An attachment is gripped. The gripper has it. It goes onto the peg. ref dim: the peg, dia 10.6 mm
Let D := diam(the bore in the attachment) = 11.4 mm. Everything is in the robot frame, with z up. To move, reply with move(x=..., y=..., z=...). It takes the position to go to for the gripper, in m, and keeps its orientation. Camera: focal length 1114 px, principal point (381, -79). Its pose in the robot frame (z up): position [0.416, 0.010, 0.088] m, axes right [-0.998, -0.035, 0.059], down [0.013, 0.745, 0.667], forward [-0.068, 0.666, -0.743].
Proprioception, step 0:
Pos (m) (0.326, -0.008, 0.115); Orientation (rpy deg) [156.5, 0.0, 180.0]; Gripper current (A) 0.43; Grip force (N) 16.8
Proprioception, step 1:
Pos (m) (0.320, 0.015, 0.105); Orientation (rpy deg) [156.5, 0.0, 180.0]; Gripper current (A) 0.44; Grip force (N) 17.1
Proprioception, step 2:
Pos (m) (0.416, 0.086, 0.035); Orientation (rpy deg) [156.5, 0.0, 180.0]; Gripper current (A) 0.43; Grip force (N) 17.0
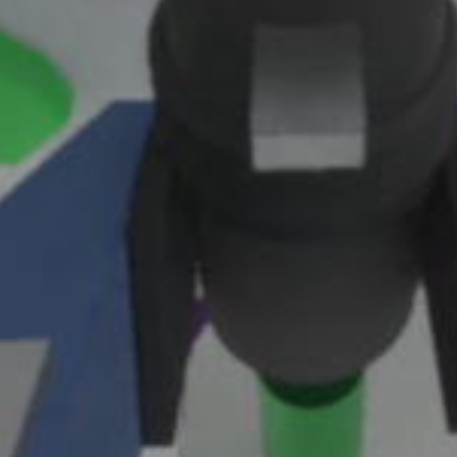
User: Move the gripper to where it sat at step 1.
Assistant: move(x=0.320, y=0.015, z=0.105)
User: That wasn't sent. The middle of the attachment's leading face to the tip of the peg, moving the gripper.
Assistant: move(x=0.416, y=0.099, z=0.035)
